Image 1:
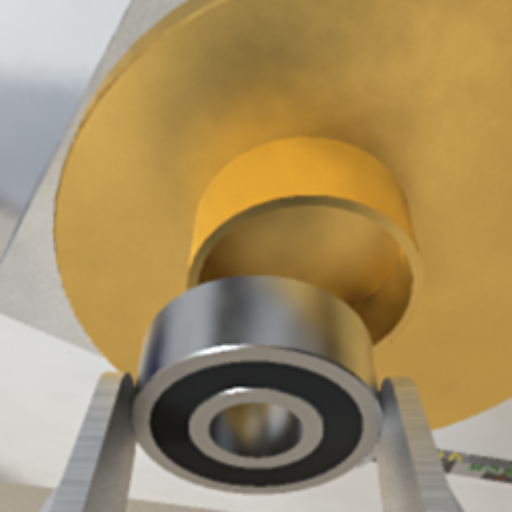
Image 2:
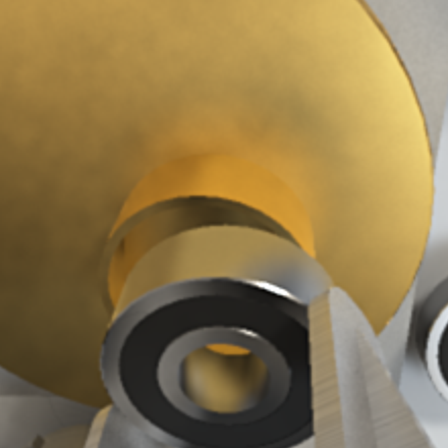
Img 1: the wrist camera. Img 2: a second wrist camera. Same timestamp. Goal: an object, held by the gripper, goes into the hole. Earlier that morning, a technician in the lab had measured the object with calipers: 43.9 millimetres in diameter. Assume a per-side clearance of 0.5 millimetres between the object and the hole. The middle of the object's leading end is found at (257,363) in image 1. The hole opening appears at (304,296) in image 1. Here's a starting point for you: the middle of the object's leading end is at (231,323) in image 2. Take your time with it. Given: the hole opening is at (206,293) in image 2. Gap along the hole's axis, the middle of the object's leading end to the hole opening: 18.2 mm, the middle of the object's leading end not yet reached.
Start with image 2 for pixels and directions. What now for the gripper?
Move the object 6 mm left and 7 mm farther from the camera. Then guide it straight in.
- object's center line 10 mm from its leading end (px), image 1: (256,404)
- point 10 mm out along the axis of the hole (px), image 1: (305,330)
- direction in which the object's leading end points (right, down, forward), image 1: [0.02, -0.75, 0.66]
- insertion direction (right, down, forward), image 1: [0.02, -0.75, 0.66]
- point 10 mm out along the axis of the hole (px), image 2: (201,321)
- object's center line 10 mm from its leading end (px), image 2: (226,356)
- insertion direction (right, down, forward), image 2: [0.05, -0.62, 0.79]
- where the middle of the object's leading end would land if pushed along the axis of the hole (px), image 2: (238,271)
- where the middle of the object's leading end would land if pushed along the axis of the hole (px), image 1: (258,298)
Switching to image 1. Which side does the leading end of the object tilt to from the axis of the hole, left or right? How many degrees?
0°
